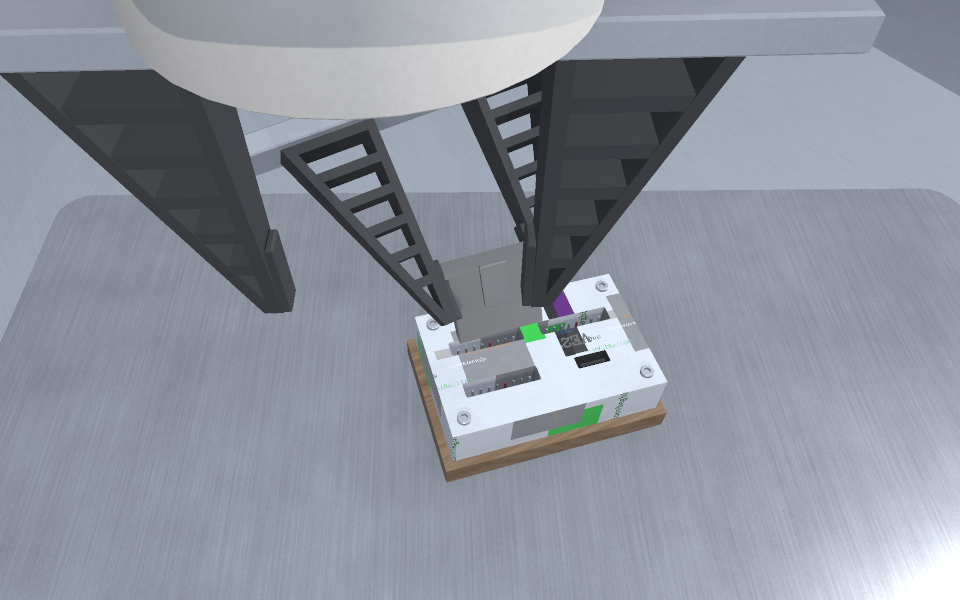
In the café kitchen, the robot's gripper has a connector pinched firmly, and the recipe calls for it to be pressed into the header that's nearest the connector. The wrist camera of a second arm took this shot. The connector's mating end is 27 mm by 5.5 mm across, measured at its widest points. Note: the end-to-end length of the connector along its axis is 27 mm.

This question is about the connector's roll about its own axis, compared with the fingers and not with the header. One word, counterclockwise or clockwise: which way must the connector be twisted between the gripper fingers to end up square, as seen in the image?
counterclockwise

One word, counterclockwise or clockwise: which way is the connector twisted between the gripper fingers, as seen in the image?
clockwise

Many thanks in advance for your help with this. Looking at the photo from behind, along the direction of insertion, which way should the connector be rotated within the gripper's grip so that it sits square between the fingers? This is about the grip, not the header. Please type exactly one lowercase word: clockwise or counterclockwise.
counterclockwise

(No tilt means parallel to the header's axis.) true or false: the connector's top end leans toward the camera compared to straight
false

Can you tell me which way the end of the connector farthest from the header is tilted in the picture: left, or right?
Left

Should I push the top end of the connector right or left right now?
Right

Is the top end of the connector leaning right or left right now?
Left

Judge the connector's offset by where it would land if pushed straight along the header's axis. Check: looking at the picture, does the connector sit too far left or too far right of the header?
Too far left
